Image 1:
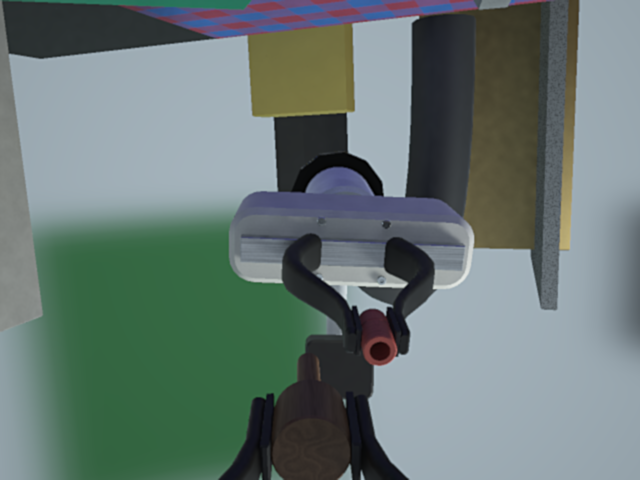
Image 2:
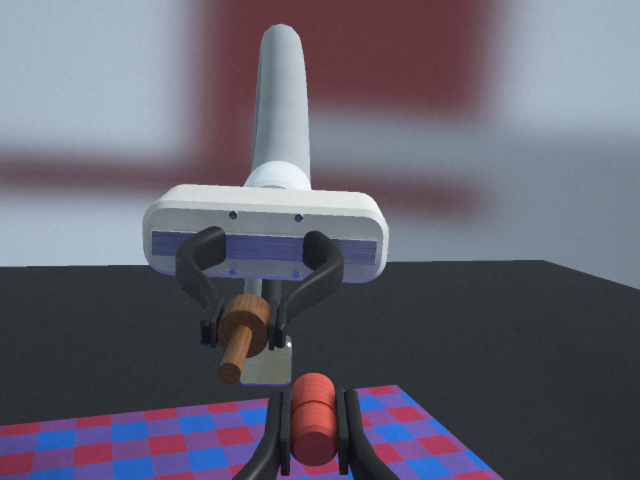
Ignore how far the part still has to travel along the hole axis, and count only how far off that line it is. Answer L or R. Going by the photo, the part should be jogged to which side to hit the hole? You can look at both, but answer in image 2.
R
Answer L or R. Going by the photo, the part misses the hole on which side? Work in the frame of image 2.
L
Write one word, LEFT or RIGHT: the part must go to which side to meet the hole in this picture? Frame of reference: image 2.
RIGHT
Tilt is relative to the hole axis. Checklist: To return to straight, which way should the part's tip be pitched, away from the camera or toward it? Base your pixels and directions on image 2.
The tip should be pitched 5.3° away from the camera.
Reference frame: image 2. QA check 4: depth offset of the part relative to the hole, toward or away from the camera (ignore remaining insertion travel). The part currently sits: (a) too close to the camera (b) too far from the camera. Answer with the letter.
b
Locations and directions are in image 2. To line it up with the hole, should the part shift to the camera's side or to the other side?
the camera's side
